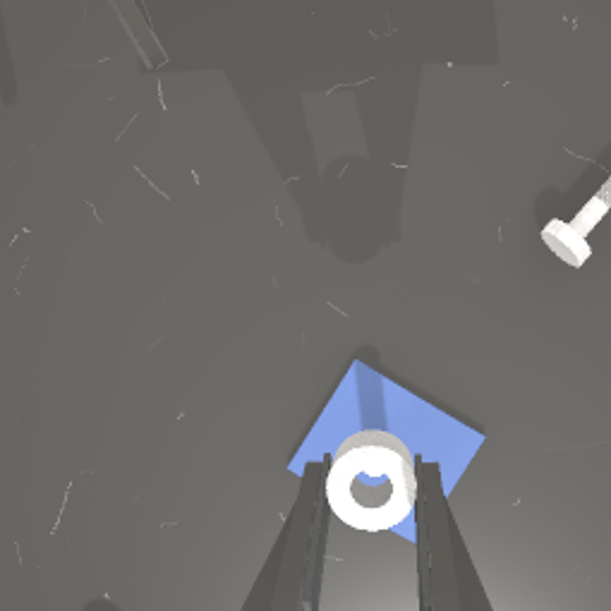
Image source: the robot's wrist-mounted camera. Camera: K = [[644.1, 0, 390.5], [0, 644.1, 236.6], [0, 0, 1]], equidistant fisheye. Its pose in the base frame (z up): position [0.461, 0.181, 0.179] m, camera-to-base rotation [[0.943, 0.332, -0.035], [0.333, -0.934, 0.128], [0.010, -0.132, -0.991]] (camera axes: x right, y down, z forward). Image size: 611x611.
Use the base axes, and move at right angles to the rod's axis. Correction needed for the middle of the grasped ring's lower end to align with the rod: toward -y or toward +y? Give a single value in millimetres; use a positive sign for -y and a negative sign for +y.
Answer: 4.8
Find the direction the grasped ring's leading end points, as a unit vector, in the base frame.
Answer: [-0.01, 0.04, -1.00]
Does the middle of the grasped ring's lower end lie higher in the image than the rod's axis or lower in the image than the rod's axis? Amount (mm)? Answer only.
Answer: Higher, 5.1 mm
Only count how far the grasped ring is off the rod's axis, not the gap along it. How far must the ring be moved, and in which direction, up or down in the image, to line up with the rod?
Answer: 5.1 mm down
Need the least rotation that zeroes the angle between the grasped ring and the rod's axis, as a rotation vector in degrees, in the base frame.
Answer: [-2, -1, 0]
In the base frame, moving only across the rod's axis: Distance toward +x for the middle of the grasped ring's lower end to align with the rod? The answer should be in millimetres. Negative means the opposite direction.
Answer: 1.7
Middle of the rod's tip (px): [375, 462]
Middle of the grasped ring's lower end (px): [372, 468]
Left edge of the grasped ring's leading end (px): [332, 467]
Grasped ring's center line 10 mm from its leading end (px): [372, 482]
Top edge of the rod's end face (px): [375, 448]
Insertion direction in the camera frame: [-0.01, 0.13, 0.99]
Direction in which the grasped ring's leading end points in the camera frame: [-0.01, 0.10, 1.00]
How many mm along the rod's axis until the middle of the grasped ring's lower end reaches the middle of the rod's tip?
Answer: Unclear when looking along the axis: probably 21 to 37 mm. A look from the side would settle it.
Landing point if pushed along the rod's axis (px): [375, 442]
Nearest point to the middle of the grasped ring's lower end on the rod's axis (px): [373, 492]
